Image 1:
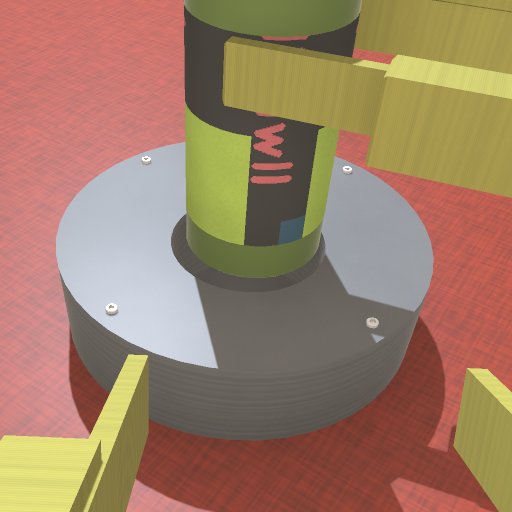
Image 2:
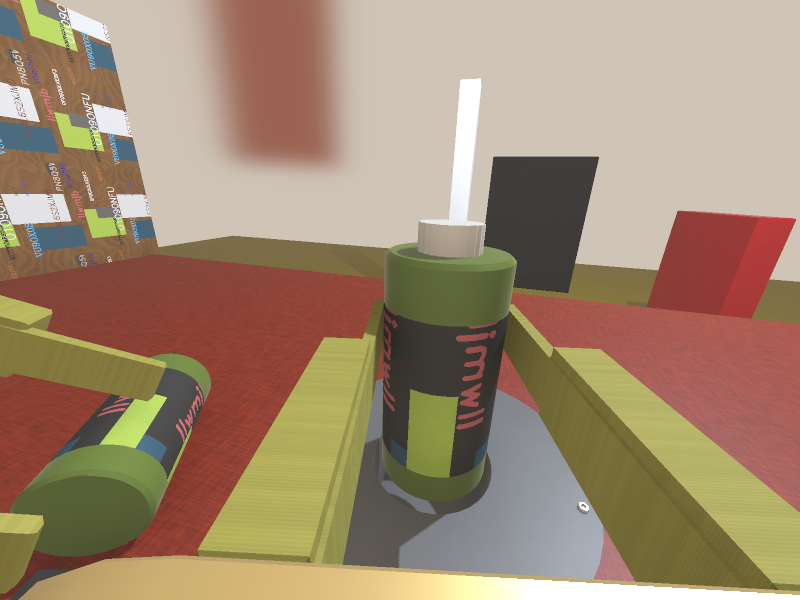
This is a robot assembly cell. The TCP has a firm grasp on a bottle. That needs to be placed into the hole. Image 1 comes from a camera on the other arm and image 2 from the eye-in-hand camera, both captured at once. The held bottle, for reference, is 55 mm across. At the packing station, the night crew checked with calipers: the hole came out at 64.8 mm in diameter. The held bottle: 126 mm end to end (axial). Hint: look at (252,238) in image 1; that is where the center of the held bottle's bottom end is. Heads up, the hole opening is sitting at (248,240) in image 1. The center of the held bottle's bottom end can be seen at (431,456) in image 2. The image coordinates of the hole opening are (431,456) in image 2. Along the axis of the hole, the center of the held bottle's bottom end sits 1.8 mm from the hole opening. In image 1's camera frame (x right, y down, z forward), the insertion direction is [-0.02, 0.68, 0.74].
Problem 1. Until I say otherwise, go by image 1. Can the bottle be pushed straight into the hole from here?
Yes. It's lined up and straight, so push it straight in.
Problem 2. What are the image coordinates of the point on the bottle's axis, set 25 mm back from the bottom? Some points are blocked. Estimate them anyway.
(256,185)
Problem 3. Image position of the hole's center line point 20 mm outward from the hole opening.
(251,199)
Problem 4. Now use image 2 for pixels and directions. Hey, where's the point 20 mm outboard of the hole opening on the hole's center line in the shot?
(434,427)
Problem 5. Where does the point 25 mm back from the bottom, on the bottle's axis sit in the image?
(435,419)
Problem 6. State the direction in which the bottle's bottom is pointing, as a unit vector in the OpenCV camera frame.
[-0.03, 0.94, 0.33]
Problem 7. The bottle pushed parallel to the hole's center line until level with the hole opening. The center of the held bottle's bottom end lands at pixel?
(431,459)
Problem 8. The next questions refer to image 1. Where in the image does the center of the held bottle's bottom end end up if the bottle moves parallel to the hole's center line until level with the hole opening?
(252,241)
